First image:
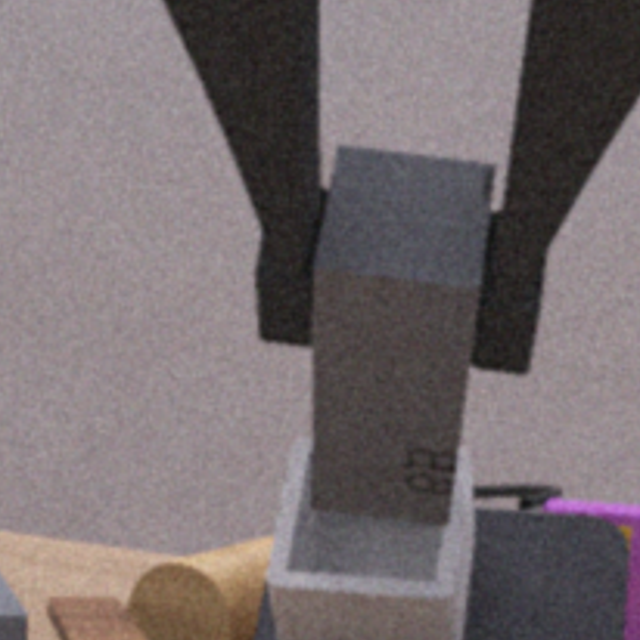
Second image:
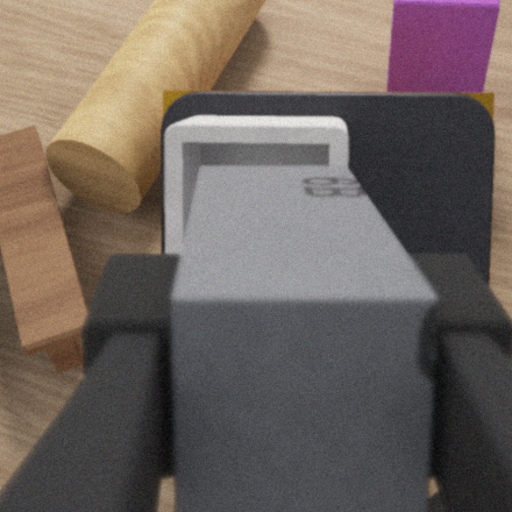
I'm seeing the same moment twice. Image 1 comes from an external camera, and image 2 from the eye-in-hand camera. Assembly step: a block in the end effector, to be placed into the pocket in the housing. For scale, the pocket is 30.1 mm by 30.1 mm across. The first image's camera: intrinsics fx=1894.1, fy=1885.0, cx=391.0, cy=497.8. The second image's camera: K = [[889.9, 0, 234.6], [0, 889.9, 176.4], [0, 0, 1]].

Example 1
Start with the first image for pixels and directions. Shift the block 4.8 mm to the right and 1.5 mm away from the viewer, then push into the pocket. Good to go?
Not yet. That move goes the wrong way. Swing the block's tail end 5 degrees to the left and 5 degrees away from the viewer, pivoting on its leading end. Shift the block 4.8 mm to the left and 1.5 mm away from the viewer. Then push it straight in.
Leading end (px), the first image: (388, 461)
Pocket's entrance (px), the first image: (370, 515)
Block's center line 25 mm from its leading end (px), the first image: (394, 387)
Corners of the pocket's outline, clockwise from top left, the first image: (308, 451), (452, 461), (435, 582), (285, 571)
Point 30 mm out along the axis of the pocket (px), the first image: (359, 423)
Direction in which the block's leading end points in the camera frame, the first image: [-0.04, 0.52, 0.85]
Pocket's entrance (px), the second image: (254, 215)
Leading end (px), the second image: (272, 236)
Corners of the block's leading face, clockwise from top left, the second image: (200, 165), (346, 165), (342, 304), (201, 304)
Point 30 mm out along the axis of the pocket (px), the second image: (239, 244)
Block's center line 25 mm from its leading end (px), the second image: (279, 277)
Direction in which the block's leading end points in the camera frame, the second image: [0.00, -0.19, 0.98]
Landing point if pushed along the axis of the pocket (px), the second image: (279, 218)
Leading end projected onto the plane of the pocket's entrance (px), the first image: (394, 518)
